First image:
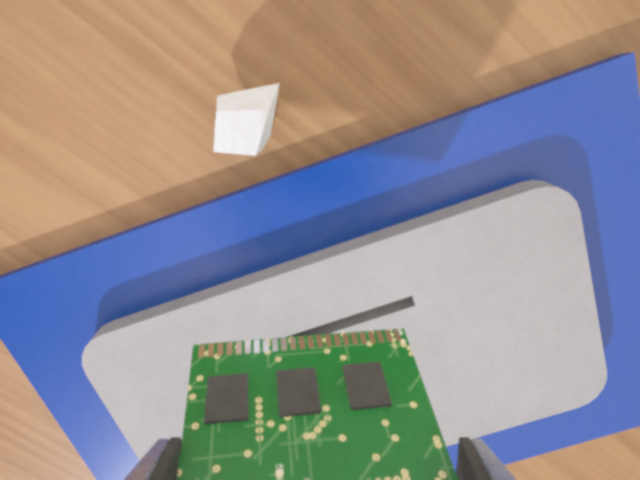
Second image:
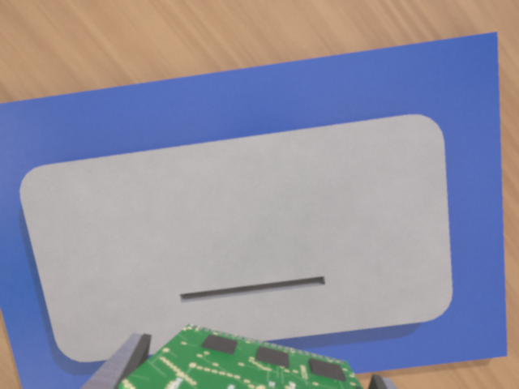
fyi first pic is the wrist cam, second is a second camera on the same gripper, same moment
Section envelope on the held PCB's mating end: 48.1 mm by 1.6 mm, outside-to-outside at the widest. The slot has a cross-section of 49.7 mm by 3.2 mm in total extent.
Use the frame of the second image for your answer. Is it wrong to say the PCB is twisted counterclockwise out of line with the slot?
Yes

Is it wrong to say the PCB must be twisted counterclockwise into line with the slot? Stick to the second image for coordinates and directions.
No

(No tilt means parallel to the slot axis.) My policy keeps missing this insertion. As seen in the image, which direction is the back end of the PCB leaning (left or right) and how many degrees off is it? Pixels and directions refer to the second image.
Left, 3 degrees

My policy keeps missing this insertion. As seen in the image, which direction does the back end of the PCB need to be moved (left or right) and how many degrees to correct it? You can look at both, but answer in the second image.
Right, 3 degrees

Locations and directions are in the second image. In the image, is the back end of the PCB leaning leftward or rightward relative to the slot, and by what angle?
Leftward, 3°

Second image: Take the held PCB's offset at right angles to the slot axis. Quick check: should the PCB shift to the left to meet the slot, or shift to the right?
It should shift to the left.

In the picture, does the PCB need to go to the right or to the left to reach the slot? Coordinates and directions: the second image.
It needs to go to the left.

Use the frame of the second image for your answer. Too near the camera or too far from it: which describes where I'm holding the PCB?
Too far from it.

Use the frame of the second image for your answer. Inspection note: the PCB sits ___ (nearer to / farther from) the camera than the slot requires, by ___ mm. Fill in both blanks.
Farther from, 9.4 mm

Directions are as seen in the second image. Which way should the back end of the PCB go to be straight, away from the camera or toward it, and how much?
Away from the camera, 18 degrees.
